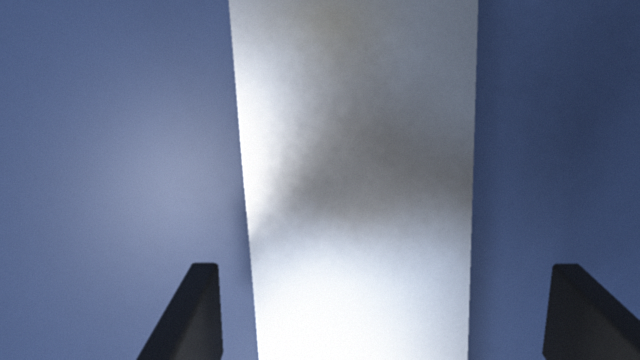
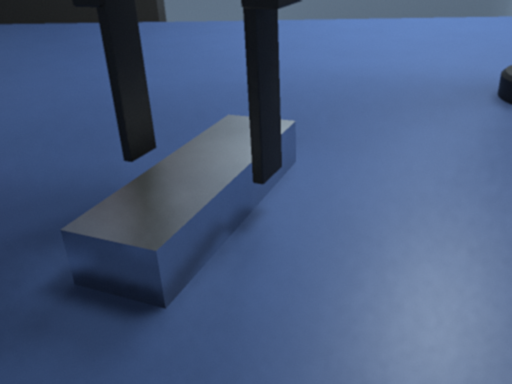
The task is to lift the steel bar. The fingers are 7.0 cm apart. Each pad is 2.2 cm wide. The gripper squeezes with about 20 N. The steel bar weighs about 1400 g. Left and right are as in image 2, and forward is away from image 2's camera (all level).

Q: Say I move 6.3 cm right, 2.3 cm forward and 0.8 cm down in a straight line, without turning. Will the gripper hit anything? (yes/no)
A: yes
